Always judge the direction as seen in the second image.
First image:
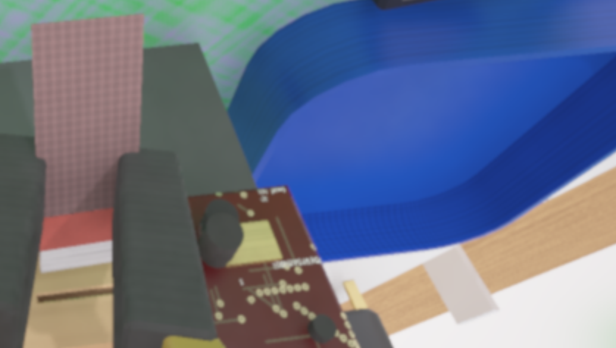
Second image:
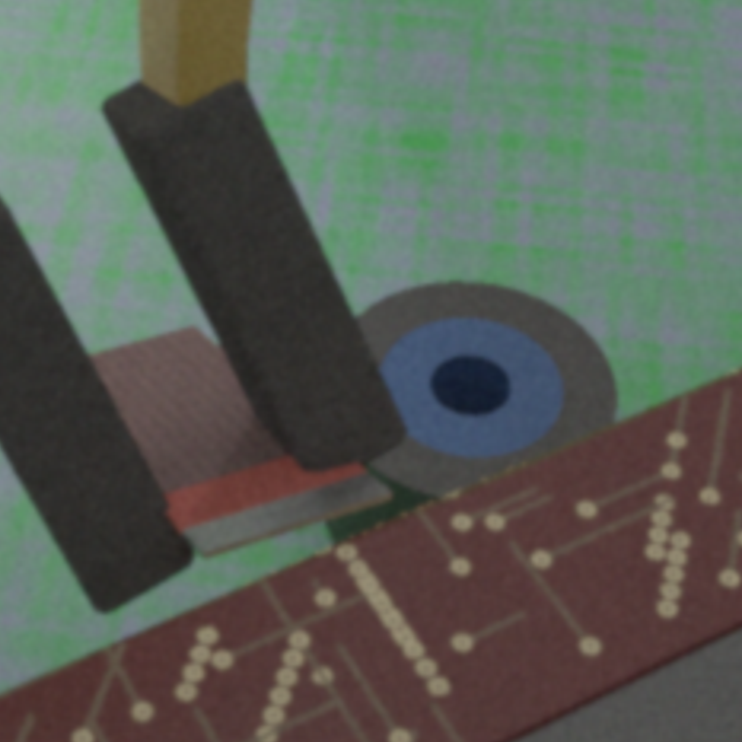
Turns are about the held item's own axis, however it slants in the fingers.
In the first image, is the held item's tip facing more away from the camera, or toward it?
Away
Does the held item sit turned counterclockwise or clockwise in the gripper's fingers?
Clockwise
